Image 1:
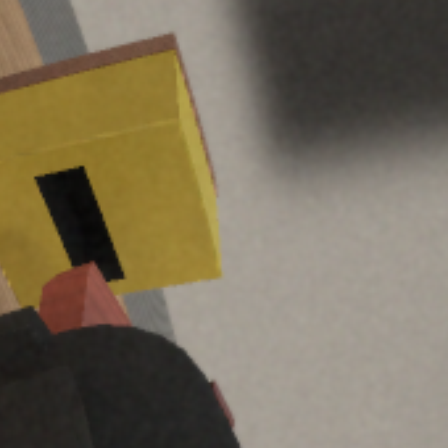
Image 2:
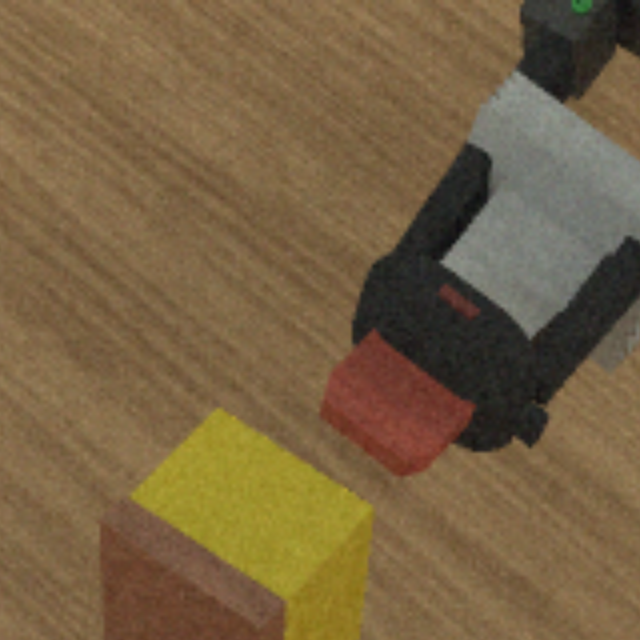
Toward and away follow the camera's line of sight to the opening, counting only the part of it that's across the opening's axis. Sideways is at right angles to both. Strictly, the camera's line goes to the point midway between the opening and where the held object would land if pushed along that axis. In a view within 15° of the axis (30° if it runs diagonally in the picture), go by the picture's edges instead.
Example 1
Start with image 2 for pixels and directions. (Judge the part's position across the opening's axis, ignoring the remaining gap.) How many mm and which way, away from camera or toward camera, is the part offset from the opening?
6.4 mm toward the camera.
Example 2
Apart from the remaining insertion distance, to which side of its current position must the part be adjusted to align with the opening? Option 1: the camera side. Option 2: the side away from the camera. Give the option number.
2
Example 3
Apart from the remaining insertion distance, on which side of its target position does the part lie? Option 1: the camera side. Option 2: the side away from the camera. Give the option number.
1
